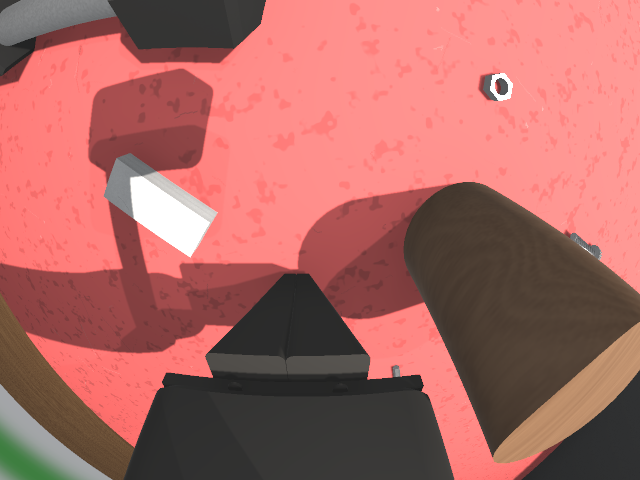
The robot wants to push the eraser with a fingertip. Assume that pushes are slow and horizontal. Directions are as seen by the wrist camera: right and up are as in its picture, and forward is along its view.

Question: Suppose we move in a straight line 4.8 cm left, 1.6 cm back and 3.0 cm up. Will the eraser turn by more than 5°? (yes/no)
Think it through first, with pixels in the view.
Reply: The push goes from [297, 285] to [199, 228].
In the view, it goes mostly left.
The center of mass is at [157, 203].
The push's line passes through the center of mass.
Pushing left, through the center of mass, slides it with almost no turn.
Answer: no
